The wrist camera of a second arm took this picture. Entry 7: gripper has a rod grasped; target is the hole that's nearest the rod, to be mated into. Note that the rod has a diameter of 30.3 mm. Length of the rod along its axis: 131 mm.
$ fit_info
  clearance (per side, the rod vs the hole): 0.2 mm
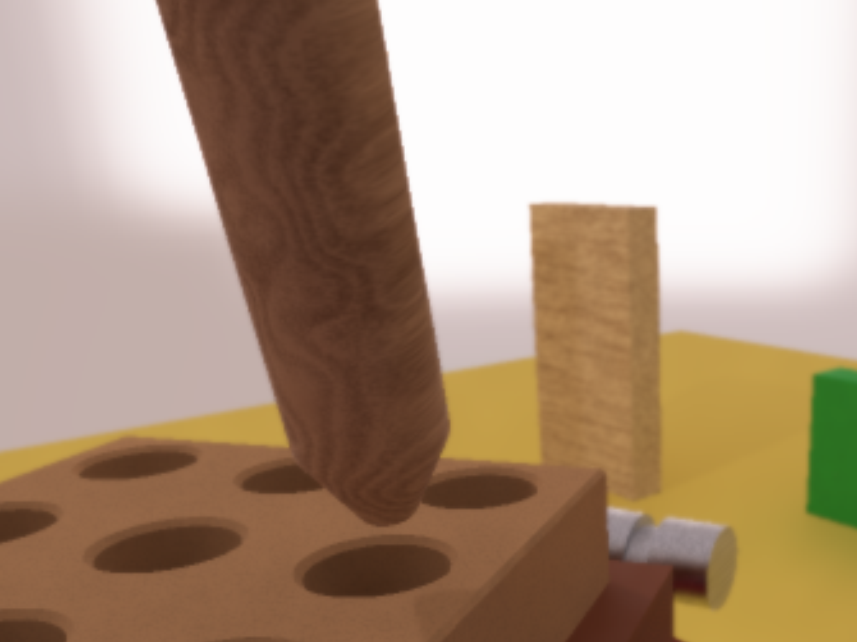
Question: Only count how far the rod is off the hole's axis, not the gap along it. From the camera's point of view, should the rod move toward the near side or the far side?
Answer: Toward the far side.
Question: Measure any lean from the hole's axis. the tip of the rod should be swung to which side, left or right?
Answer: left
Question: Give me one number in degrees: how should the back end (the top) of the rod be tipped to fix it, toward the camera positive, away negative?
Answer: -19.0°
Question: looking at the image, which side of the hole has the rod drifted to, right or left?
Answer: right
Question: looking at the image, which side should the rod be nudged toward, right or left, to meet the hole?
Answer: left
